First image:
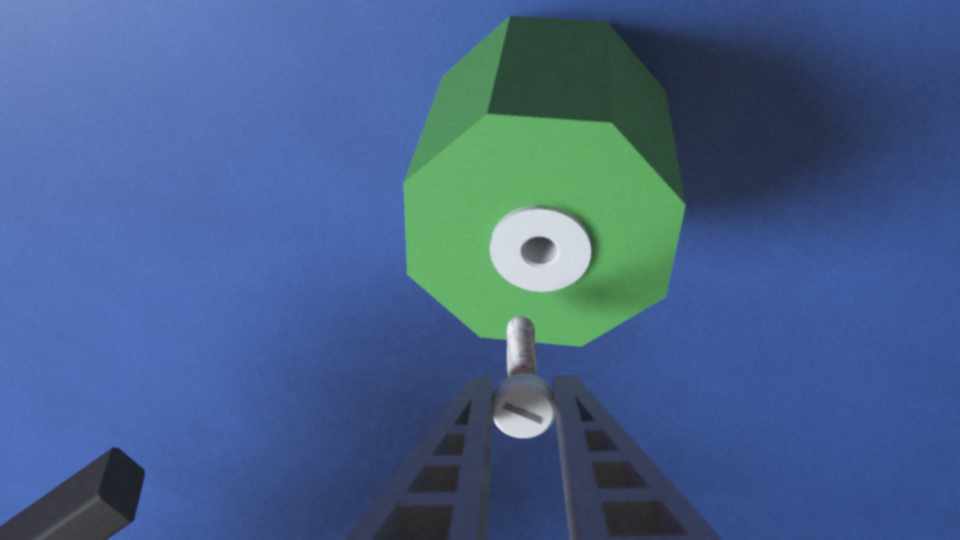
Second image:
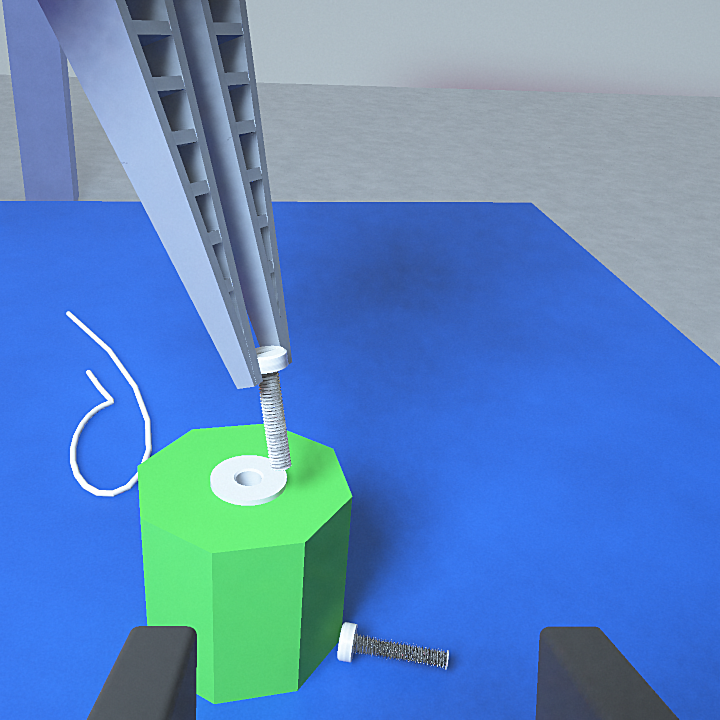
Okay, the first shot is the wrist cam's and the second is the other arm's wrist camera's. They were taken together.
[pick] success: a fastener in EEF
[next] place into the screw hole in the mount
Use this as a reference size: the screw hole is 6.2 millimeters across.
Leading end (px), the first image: (520, 327)
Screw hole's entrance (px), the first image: (540, 252)
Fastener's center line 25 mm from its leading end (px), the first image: (523, 403)
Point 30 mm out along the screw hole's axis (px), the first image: (529, 367)
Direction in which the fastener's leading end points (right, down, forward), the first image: [0.03, -0.40, 0.92]
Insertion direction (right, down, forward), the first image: [0.11, -0.60, 0.79]
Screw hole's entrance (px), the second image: (248, 476)
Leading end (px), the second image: (281, 466)
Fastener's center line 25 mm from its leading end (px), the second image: (266, 362)
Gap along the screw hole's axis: 8.8 mm
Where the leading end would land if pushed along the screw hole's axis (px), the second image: (280, 497)
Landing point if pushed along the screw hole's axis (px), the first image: (524, 297)
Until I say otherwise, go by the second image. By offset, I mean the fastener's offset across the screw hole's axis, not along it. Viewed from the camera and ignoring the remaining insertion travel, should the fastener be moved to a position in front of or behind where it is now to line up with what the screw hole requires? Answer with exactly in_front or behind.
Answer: behind
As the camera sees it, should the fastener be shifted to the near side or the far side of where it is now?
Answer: the far side
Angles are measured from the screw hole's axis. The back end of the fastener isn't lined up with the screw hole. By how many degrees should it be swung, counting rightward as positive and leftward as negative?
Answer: +9°
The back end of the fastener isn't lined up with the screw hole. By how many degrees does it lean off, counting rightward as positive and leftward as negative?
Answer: -9°
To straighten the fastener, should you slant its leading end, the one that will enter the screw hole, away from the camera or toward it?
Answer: away
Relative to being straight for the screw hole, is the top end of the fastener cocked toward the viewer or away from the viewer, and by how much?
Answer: Away from the viewer, 11°
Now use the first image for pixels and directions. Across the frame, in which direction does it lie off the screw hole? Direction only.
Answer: left
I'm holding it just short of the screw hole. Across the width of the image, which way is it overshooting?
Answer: To the left.
